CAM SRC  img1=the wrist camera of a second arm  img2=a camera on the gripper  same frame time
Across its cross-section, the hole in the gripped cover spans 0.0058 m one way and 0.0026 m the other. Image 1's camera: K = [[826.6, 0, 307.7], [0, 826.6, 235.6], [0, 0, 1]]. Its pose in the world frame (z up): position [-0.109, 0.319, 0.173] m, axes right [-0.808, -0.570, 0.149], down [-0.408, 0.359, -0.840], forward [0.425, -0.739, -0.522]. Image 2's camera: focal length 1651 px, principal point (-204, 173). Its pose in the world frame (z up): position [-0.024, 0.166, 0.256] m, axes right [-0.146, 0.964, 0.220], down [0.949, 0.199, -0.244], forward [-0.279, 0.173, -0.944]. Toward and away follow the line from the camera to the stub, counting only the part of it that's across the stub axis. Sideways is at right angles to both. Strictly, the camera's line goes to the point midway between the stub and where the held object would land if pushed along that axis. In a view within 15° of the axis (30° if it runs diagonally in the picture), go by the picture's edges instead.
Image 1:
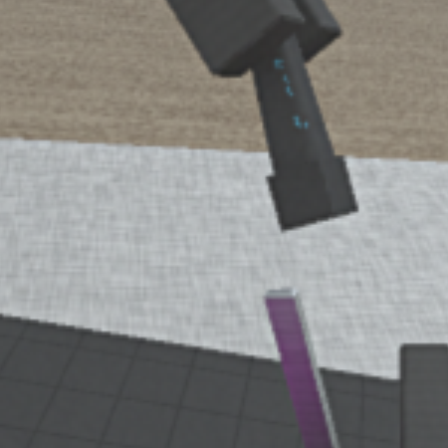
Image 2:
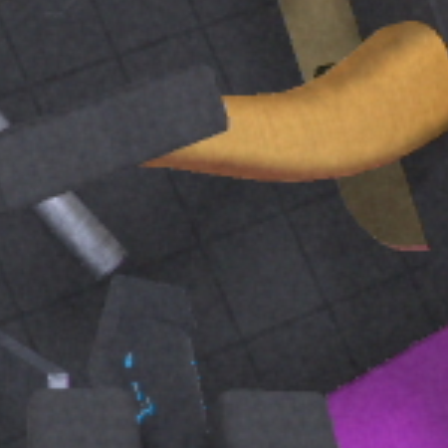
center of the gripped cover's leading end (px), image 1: (320, 222)
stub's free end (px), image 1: (280, 290)
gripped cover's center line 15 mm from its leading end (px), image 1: (292, 123)
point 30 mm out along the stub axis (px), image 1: (232, 113)
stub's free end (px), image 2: (60, 400)
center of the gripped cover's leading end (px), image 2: (135, 327)
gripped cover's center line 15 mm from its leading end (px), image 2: (154, 401)
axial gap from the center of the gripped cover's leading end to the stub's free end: 12.8 mm
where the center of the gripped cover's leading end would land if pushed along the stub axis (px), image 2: (79, 298)
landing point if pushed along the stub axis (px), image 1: (337, 296)

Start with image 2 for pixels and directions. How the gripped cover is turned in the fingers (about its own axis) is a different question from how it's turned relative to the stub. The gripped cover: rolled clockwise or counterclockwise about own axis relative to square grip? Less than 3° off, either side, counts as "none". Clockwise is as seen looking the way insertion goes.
clockwise

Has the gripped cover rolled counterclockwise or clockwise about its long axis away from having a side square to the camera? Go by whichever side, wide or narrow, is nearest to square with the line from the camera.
clockwise

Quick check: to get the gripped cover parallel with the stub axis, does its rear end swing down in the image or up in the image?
up

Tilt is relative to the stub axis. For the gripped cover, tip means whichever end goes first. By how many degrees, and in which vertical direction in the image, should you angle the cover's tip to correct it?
20.2° down

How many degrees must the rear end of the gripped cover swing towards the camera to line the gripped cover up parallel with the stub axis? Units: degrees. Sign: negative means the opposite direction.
-11.0

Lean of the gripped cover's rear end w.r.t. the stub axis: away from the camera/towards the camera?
towards

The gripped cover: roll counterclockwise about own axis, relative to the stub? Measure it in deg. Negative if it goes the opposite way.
-12.1

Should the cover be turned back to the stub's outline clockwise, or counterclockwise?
counterclockwise

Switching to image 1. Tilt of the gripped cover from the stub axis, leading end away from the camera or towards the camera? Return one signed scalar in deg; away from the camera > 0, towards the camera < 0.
-22.9

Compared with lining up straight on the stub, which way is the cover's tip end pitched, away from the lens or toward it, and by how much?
Toward the lens, 22.9°
